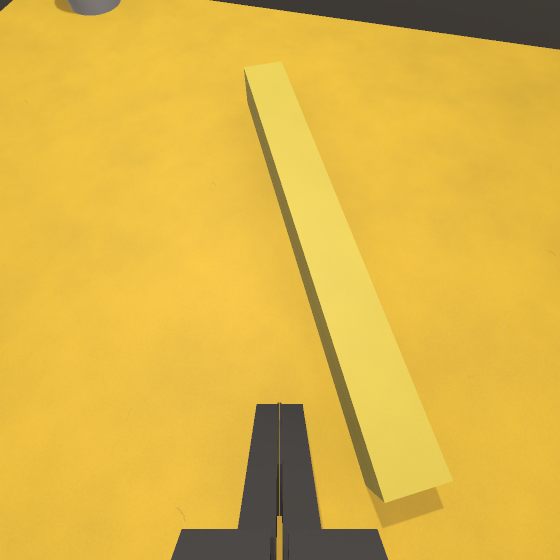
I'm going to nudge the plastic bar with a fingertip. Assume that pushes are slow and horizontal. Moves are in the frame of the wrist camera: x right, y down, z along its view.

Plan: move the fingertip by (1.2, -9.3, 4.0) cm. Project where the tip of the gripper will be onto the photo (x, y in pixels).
(301, 220)

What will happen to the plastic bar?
It slides along with almost no turn.
